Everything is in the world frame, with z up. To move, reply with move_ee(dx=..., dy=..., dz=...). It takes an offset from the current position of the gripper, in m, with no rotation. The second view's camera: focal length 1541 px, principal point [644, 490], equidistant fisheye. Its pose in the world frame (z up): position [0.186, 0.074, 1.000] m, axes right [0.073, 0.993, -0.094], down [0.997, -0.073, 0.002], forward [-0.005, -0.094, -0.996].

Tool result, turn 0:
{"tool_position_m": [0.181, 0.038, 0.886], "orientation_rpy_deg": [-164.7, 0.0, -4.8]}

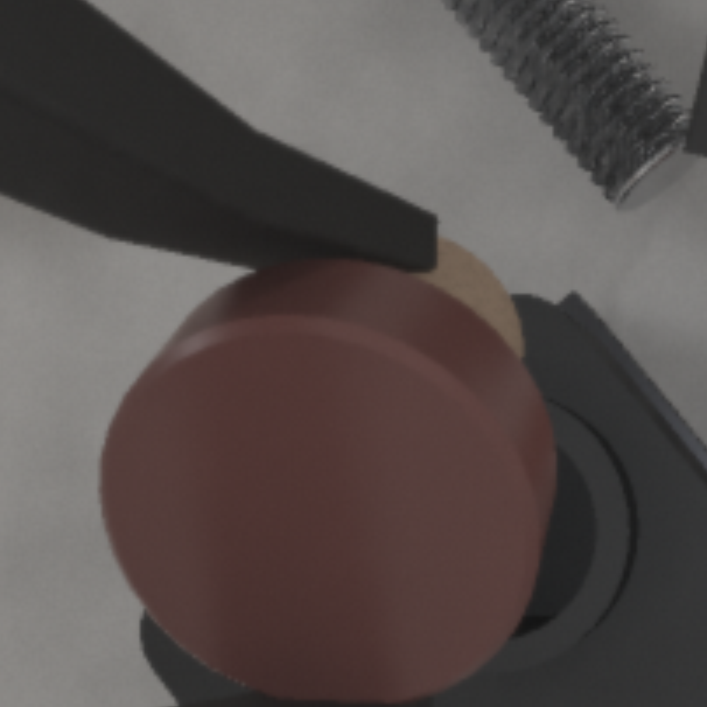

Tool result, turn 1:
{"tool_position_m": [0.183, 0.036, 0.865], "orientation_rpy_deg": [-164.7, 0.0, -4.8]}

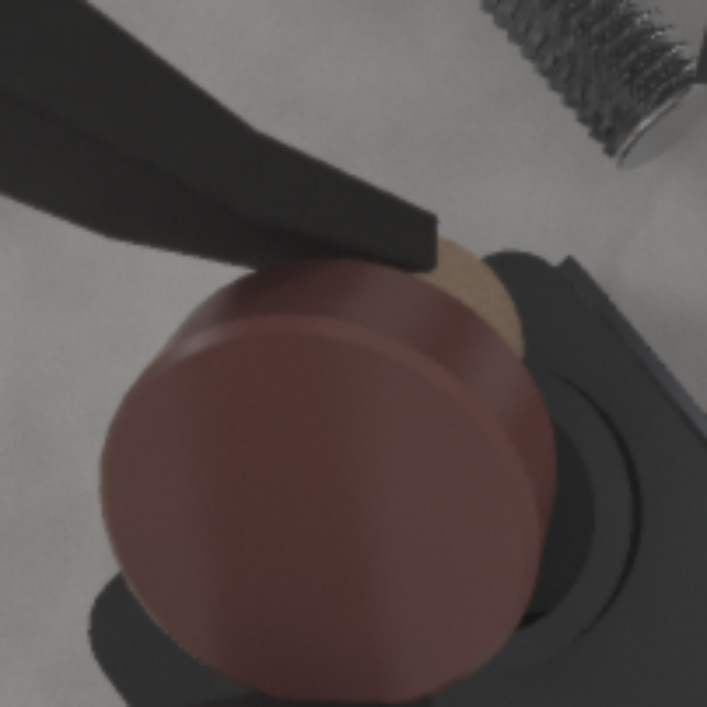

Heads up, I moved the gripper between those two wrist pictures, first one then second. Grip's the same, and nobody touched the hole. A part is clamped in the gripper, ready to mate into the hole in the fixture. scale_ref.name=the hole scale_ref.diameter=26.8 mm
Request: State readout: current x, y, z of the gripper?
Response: [0.183, 0.036, 0.865]

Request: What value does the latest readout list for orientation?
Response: [-164.7, 0.0, -4.8]

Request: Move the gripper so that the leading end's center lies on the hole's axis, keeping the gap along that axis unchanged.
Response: move_ee(dx=0.018, dy=0.004, dz=0.000)
